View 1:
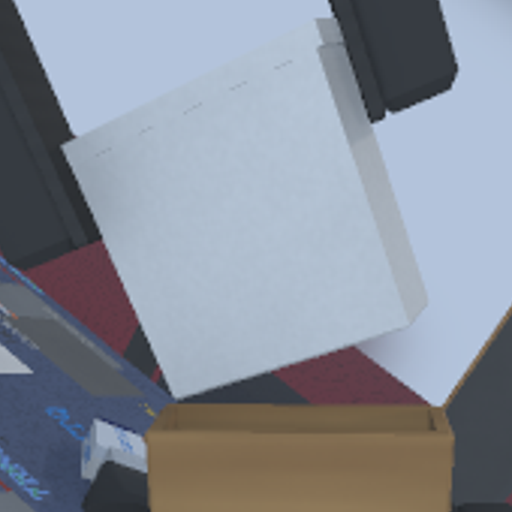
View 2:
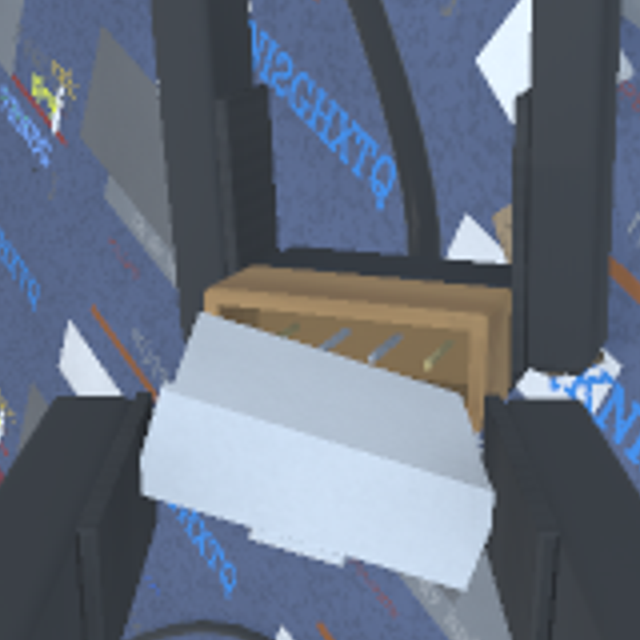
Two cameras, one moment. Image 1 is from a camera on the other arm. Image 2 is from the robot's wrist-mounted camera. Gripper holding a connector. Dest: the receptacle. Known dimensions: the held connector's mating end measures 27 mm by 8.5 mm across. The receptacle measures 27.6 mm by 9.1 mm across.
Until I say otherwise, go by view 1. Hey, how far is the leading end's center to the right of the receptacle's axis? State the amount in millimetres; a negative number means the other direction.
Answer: -0.2
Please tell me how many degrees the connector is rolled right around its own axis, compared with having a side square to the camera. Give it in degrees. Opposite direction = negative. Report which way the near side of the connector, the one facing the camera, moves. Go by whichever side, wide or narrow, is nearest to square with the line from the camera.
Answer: -24
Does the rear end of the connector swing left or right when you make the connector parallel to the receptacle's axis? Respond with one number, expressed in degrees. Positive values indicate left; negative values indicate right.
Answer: -21
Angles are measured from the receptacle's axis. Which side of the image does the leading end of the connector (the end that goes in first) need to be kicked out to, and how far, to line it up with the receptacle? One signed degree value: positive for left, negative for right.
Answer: 21°
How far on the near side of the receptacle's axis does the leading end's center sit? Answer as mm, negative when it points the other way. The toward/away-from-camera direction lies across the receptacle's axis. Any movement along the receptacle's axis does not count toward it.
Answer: -1.4
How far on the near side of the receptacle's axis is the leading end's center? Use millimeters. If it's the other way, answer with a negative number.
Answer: -1.4
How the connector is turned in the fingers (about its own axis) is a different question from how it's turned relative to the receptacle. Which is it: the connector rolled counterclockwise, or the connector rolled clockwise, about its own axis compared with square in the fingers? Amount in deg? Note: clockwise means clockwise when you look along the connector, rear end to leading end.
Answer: 18° clockwise
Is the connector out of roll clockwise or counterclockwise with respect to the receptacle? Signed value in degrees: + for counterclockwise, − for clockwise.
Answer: -18
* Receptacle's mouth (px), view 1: (300, 418)
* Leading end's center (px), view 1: (299, 354)
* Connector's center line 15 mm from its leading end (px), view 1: (243, 209)
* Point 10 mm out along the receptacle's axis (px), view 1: (300, 320)
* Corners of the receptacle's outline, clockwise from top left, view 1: (177, 406), (429, 408), (437, 431), (162, 428)
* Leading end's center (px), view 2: (318, 391)
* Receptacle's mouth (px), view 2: (338, 360)
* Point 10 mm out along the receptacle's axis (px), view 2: (302, 388)
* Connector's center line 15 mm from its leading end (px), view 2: (318, 443)
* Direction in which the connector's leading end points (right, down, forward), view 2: [0.00, -0.37, 0.93]
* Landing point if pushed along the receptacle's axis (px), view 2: (340, 373)
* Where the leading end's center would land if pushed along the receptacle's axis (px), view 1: (299, 414)
